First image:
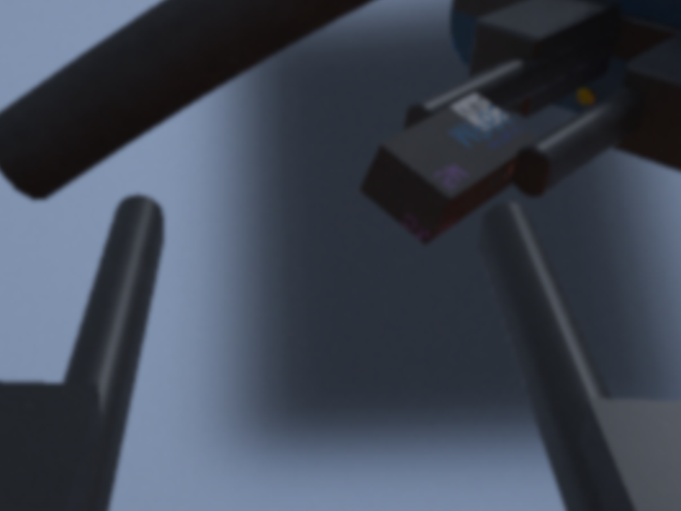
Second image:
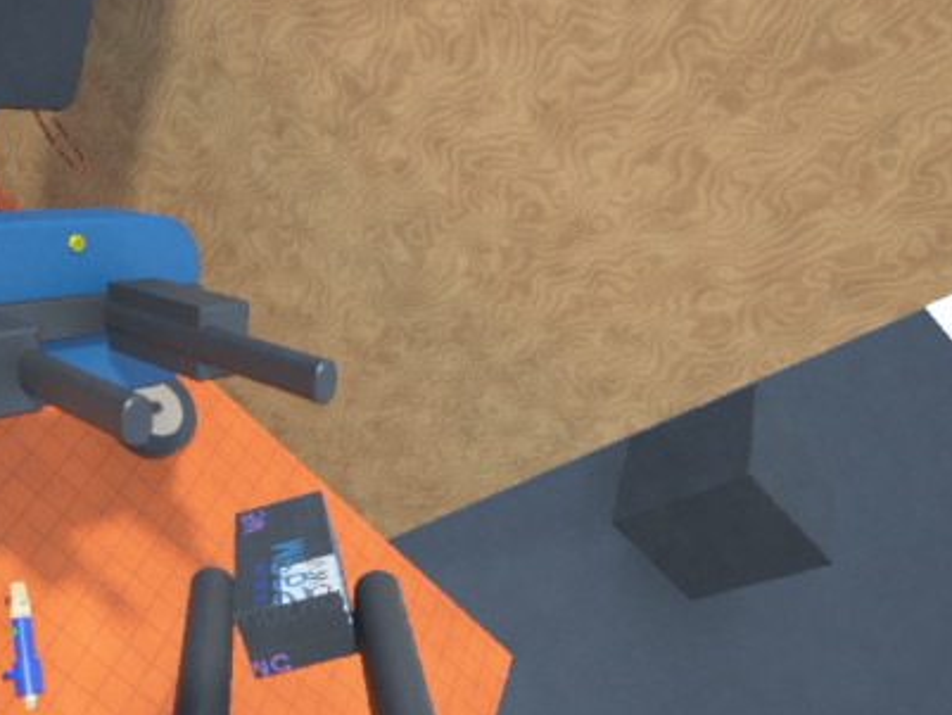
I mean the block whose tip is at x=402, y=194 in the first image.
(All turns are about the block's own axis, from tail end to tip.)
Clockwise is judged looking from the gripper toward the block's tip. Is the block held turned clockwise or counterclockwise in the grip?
counterclockwise
